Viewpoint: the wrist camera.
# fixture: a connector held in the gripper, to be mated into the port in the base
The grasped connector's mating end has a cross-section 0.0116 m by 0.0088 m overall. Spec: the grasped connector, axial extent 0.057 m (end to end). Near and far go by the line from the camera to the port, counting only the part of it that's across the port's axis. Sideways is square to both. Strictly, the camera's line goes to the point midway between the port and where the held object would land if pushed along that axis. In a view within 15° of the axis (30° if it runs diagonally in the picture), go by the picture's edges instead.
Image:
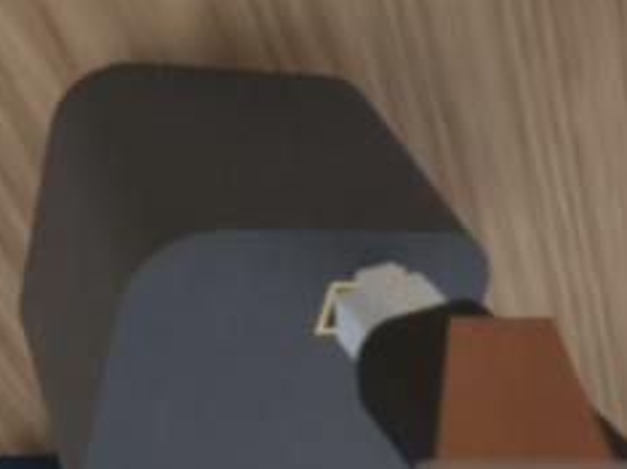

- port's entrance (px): (369, 307)
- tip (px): (377, 304)
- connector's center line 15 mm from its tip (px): (425, 357)
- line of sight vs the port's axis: 46°
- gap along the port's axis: 5.2 mm
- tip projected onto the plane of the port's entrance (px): (362, 280)
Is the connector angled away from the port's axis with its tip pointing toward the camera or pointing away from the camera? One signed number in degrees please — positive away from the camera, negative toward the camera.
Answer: 12
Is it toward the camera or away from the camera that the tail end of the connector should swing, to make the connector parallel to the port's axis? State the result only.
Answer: away
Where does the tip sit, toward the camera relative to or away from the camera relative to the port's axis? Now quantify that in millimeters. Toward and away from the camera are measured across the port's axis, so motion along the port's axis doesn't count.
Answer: toward, 5.0 mm
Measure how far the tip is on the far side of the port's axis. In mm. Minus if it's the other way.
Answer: -5.0
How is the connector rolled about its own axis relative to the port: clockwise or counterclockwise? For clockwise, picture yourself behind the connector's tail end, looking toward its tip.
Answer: counterclockwise
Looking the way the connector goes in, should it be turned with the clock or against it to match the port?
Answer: With it
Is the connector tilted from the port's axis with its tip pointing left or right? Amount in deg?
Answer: left, 6°
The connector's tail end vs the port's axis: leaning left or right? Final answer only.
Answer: right
